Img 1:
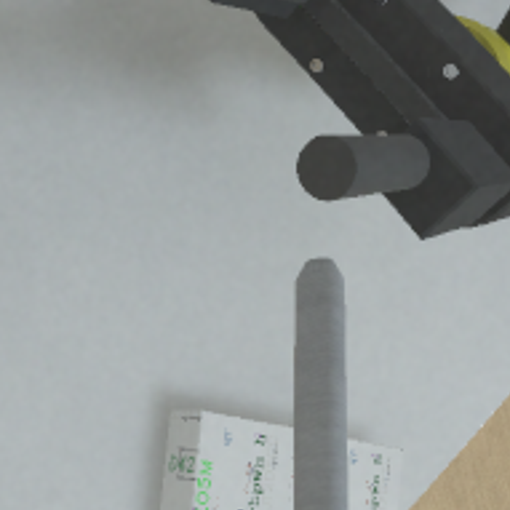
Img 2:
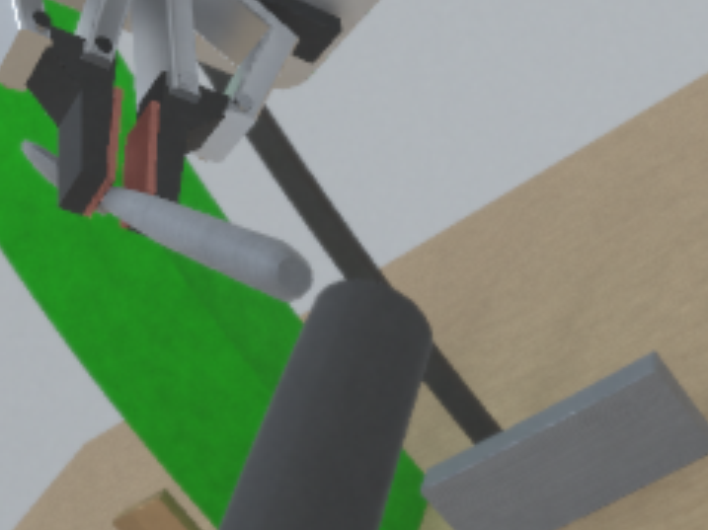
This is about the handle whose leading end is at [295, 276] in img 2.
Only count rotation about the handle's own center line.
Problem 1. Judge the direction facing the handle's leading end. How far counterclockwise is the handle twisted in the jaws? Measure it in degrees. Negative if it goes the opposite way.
-21
